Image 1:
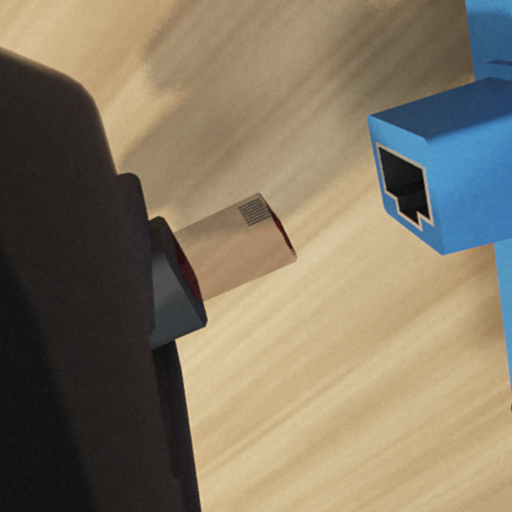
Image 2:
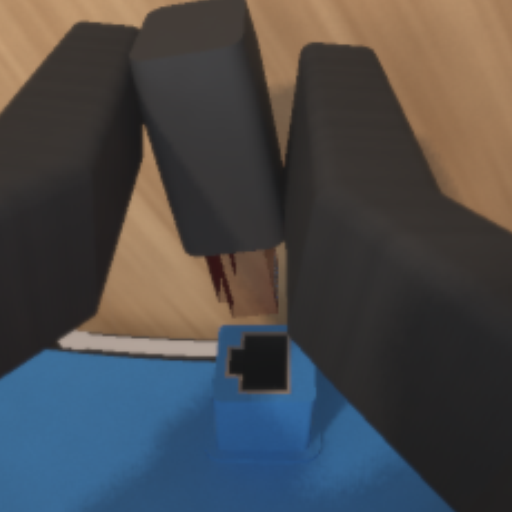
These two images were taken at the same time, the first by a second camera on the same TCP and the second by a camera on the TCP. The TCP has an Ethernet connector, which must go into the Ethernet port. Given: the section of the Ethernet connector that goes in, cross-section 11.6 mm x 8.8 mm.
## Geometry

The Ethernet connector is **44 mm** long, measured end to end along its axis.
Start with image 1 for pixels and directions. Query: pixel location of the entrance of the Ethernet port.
(402, 180)
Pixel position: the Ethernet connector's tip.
(278, 223)
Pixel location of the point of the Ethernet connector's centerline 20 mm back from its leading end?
(155, 279)
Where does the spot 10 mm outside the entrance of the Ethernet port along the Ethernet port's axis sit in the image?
(327, 202)
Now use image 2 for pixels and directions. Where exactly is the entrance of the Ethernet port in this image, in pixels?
(265, 361)
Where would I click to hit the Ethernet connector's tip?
(256, 288)
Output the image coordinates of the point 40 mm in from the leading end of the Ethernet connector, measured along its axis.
(197, 53)
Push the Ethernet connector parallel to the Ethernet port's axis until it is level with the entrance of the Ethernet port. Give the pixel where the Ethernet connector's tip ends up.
(256, 356)
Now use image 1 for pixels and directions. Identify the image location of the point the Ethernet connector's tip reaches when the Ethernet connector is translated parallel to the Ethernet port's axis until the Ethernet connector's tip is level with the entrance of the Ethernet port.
(400, 188)
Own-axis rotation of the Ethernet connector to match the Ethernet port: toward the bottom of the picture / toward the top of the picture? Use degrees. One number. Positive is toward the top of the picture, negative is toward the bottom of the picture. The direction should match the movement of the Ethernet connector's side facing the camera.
0
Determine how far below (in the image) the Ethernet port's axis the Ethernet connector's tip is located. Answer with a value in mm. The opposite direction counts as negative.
+0.9
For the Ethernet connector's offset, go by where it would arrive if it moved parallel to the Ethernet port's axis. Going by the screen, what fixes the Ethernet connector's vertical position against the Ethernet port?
Bring it higher
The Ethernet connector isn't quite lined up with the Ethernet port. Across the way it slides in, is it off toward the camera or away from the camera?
away
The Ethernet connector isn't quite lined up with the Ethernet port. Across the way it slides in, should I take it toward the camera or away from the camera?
toward
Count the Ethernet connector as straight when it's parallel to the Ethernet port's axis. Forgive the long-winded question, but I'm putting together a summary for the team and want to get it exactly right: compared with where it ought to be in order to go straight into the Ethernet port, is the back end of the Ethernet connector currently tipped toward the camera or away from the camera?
Away
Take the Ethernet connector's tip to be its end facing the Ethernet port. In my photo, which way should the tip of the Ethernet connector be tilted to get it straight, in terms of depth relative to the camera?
Away from the camera
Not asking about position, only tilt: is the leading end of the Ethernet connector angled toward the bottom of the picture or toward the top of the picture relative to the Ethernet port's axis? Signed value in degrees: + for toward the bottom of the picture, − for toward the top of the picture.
-9
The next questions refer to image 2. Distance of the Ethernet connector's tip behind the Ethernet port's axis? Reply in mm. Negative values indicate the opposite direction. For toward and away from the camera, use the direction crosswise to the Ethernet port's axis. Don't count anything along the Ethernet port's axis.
+1.2
